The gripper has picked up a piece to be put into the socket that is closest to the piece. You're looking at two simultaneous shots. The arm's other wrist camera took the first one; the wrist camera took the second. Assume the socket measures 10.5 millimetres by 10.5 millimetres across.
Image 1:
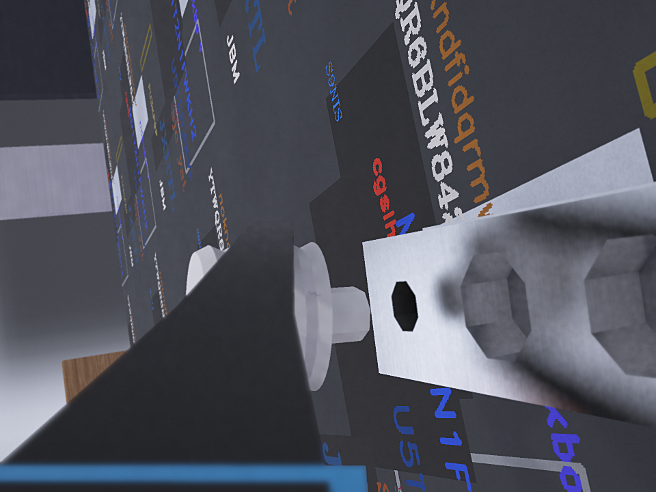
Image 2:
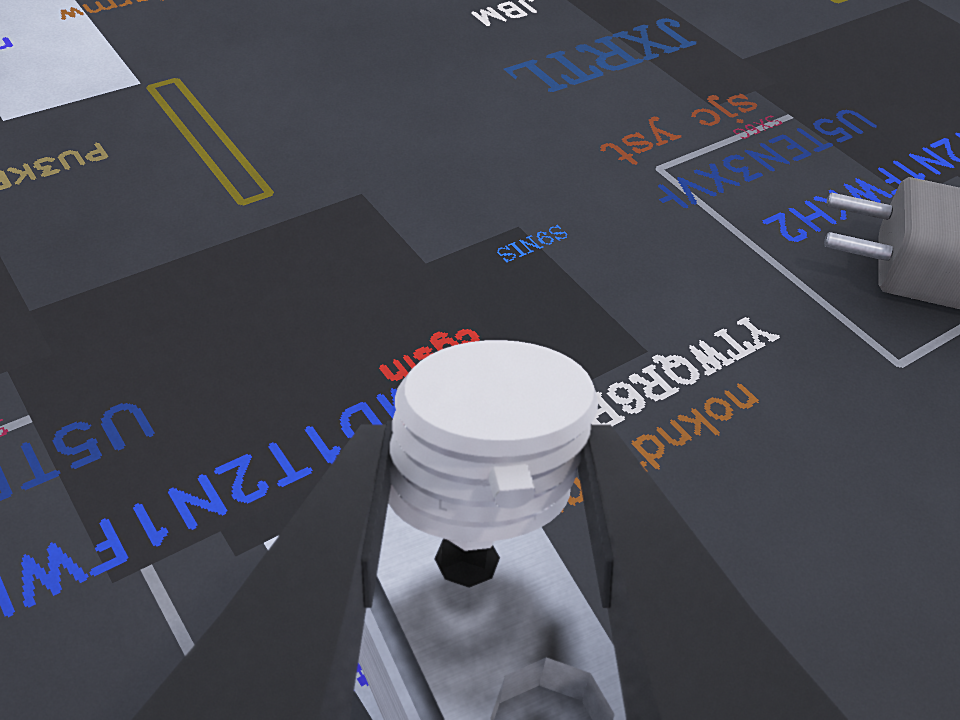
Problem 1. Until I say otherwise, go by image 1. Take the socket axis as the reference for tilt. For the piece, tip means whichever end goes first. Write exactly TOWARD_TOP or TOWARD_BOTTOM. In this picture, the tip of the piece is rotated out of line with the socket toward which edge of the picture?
TOWARD_BOTTOM
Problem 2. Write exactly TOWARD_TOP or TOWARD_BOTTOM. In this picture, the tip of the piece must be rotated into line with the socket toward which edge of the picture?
TOWARD_TOP
